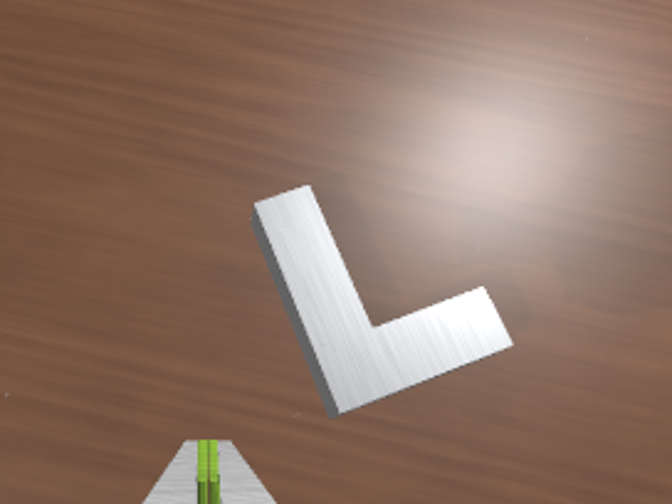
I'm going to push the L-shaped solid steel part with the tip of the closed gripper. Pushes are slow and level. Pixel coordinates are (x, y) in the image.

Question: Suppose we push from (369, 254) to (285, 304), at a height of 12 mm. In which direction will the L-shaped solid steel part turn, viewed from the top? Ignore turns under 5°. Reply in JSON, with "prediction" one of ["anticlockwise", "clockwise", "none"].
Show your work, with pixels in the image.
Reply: In the image, it goes mostly left.
The center of mass is at (359, 314).
The push's line passes above the center of mass.
Pushing left, above the center of mass, turns it counterclockwise.
Answer: {"prediction": "anticlockwise"}
